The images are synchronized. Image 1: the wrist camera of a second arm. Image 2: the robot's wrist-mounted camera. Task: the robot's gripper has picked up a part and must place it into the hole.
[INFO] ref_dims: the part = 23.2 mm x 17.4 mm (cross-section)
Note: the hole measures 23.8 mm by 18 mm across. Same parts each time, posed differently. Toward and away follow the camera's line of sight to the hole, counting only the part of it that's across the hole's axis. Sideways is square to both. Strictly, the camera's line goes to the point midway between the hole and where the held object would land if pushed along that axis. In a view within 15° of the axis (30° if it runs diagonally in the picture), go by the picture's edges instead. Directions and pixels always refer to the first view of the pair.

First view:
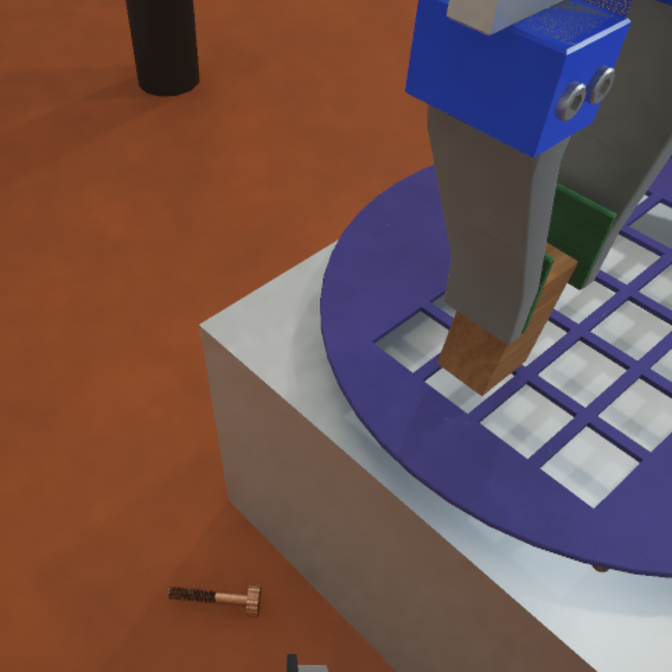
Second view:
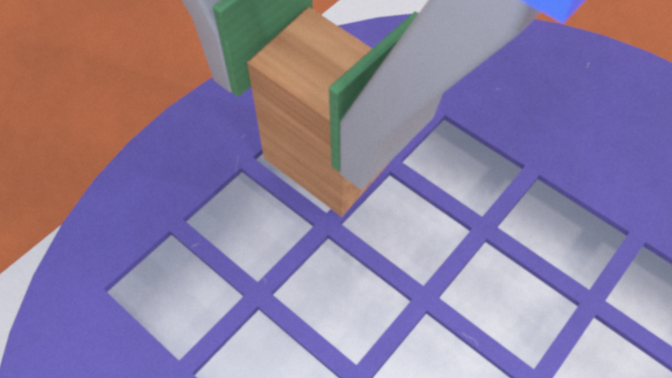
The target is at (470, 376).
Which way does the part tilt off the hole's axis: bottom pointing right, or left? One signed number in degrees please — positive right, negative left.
-5
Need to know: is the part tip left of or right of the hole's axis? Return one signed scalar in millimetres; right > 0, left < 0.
2.0
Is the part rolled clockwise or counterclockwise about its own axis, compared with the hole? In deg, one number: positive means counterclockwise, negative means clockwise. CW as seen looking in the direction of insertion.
2
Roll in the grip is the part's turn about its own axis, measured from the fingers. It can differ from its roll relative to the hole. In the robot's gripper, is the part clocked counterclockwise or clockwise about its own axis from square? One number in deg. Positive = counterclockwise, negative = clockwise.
2
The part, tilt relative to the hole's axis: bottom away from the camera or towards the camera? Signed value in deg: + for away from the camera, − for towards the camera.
-4
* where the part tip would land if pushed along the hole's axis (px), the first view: (479, 369)

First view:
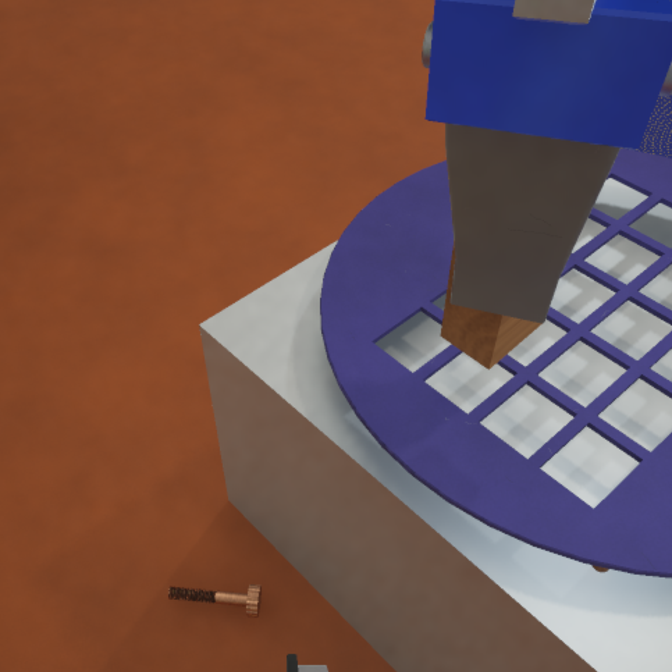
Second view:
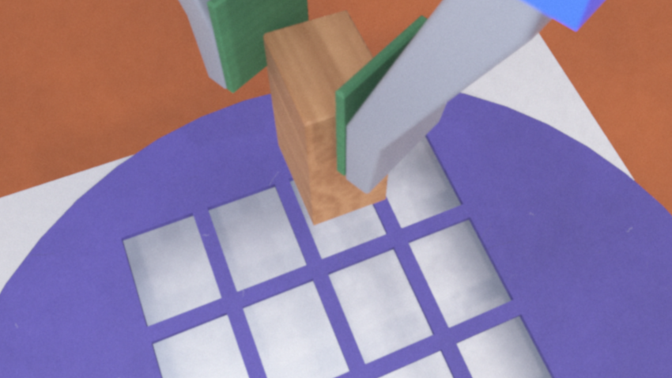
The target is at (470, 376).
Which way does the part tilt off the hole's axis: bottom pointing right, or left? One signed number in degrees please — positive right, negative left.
3
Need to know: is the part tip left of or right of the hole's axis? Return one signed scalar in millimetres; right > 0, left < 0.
1.9
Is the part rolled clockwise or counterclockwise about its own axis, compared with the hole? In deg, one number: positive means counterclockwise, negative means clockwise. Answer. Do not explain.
0
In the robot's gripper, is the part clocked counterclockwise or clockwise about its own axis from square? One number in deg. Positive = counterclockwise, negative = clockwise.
-27
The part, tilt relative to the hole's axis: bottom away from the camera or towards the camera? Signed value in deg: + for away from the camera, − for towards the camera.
5
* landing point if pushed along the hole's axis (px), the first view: (475, 380)

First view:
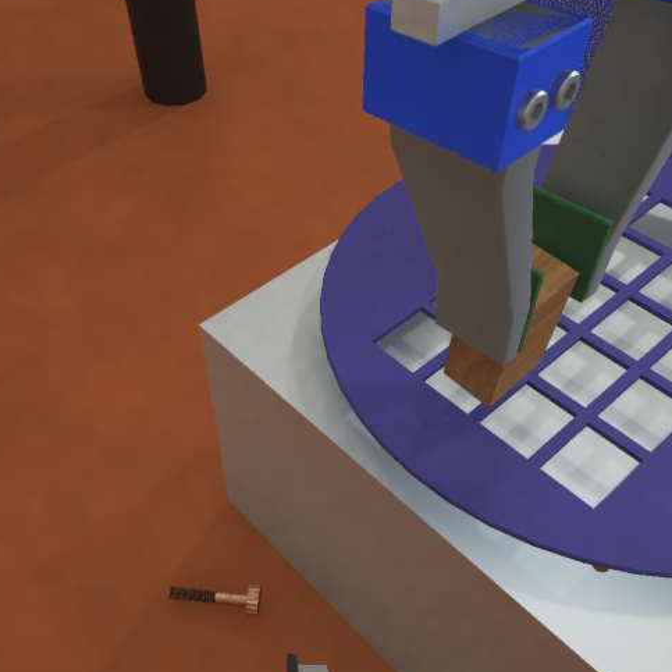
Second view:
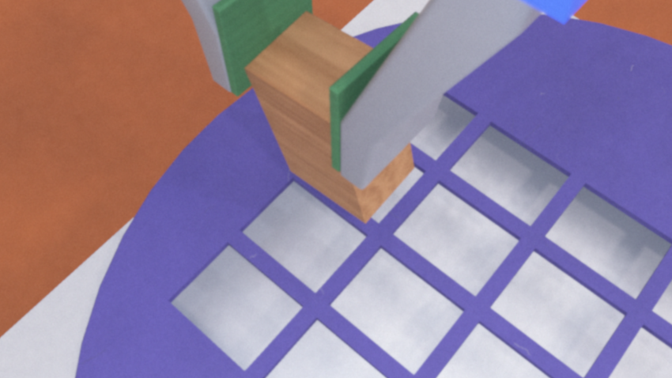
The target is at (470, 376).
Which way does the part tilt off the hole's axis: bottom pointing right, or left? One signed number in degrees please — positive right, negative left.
0
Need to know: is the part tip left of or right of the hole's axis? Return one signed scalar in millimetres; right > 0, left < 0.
5.3
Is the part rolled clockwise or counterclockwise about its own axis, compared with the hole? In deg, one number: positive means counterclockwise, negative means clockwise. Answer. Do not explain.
0
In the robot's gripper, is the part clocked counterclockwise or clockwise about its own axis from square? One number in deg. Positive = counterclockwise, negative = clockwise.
0
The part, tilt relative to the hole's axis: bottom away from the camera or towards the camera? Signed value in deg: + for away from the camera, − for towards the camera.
7
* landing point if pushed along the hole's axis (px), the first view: (485, 384)

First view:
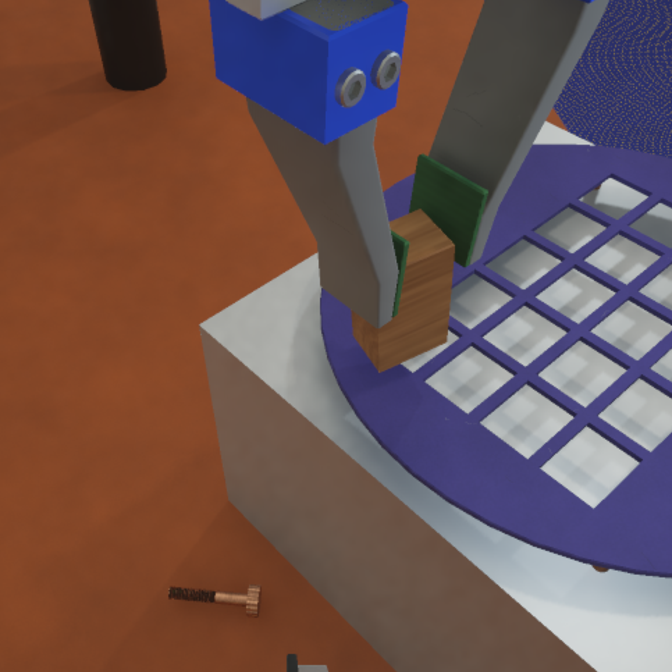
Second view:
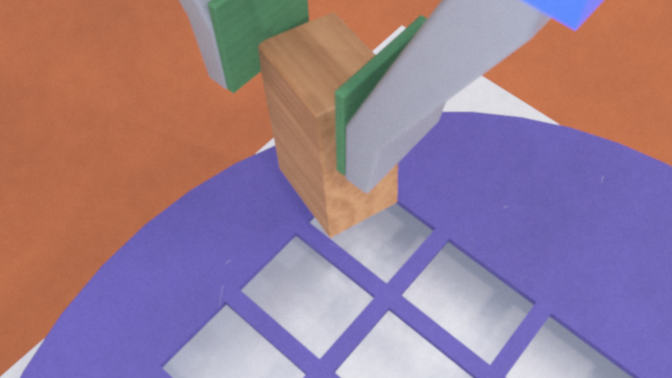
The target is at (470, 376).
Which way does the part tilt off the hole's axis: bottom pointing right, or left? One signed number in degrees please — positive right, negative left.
6
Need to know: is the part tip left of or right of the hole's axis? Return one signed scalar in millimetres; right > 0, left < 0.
-23.6
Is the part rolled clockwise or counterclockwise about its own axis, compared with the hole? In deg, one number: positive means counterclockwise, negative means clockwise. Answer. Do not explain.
-17
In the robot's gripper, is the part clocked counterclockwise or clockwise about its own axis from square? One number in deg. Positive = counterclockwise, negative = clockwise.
-18
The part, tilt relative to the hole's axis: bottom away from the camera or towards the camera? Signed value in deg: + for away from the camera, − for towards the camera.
4
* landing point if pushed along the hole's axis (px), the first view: (396, 354)

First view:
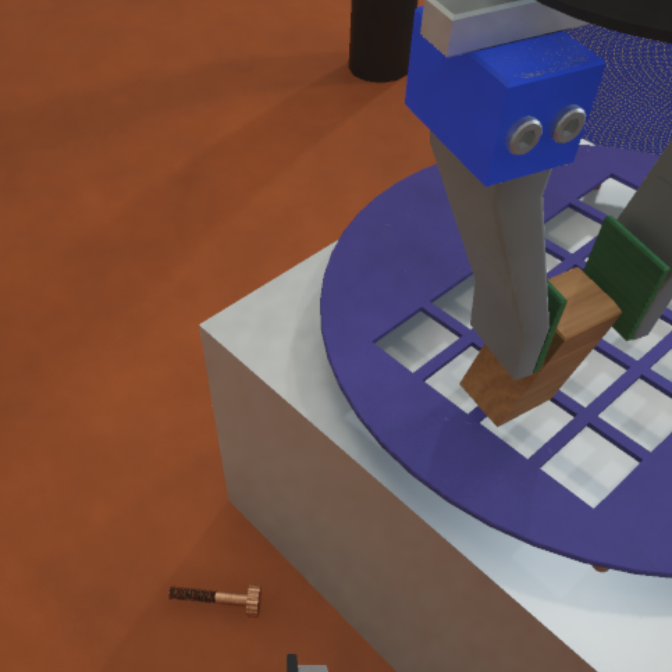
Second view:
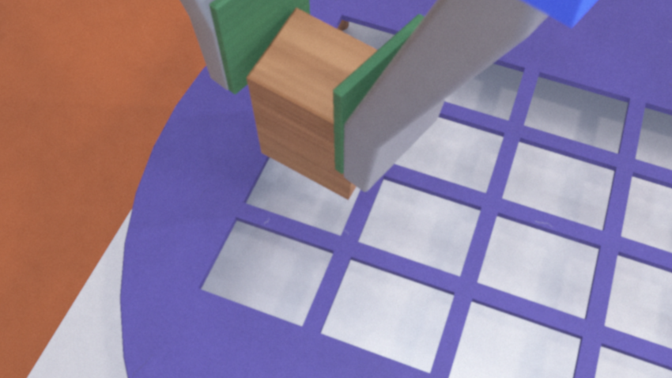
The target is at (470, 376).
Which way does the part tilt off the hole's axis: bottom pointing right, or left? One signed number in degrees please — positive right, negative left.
-11
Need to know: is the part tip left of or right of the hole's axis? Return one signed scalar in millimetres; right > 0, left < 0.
11.2
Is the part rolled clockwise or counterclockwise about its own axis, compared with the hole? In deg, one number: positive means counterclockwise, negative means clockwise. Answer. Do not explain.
-8
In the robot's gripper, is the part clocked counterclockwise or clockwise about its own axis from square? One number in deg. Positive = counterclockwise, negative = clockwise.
11
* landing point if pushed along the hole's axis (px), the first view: (502, 398)

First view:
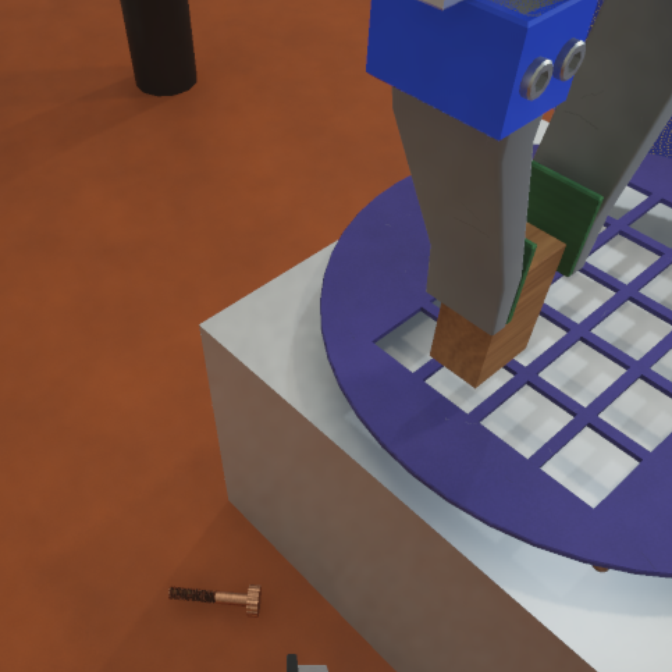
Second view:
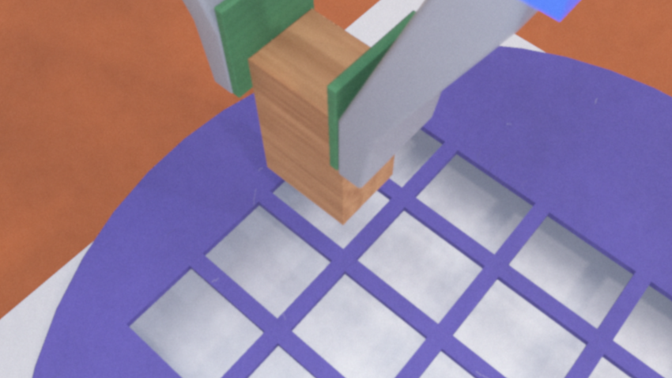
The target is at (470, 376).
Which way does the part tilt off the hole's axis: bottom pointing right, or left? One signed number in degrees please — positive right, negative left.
0
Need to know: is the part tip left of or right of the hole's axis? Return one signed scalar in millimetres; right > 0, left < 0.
0.0
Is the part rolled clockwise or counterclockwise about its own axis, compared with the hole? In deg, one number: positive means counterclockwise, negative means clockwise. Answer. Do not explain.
0
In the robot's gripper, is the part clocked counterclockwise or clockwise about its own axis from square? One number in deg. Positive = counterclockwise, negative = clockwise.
0
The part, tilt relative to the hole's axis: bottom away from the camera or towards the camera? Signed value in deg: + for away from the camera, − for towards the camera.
0
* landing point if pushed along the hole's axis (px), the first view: (470, 376)
